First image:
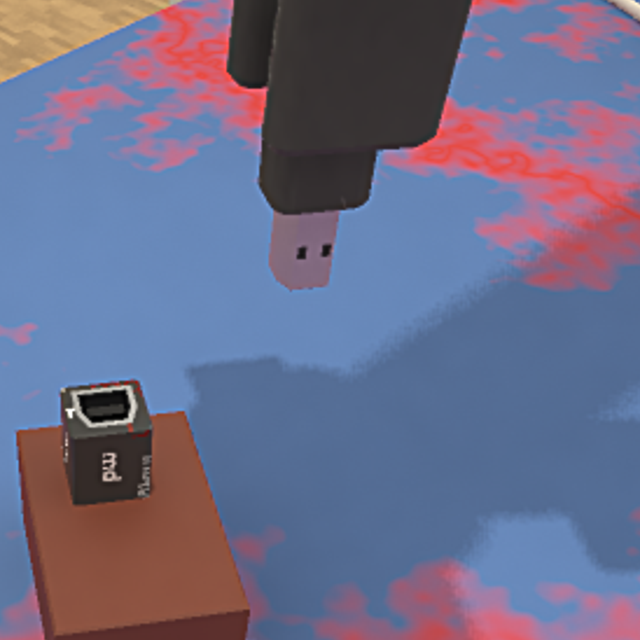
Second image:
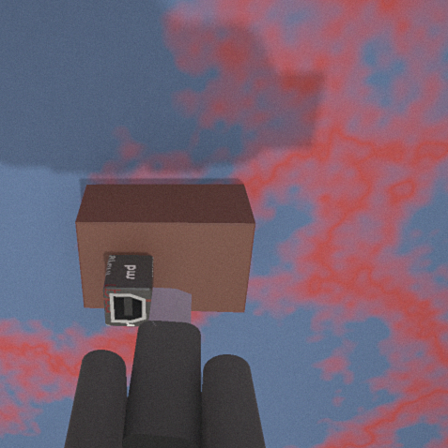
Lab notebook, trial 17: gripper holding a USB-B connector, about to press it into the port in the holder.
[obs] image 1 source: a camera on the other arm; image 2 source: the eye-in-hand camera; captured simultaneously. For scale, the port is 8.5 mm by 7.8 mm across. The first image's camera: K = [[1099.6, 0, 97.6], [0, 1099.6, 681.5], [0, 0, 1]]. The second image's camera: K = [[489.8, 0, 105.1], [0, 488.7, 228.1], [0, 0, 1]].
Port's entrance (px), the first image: (105, 406)
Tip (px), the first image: (301, 275)
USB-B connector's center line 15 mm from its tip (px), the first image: (315, 172)
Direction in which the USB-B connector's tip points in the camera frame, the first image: [0.02, 0.64, 0.77]
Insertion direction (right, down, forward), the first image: [0.01, 0.60, 0.80]
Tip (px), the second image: (171, 303)
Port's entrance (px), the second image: (128, 308)
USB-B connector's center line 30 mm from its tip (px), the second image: (162, 440)
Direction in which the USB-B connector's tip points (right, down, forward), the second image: [0.16, -0.53, 0.84]
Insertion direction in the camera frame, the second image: [0.11, -0.53, 0.84]
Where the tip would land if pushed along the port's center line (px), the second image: (171, 226)
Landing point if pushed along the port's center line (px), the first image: (277, 431)
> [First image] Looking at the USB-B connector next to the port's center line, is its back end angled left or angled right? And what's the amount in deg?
Left, 1°
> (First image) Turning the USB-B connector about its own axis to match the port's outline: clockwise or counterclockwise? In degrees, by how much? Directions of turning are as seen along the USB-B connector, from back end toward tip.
0°
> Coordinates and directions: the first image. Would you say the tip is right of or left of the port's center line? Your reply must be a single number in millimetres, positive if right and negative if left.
29
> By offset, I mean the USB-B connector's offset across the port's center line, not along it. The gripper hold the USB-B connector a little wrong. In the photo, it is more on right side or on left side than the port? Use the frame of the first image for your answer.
Right side
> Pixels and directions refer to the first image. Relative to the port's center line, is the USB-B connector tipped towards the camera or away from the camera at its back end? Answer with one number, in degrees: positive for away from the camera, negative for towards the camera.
3
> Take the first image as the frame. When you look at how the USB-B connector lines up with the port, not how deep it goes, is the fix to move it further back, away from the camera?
Yes
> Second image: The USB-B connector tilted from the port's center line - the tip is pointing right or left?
Right
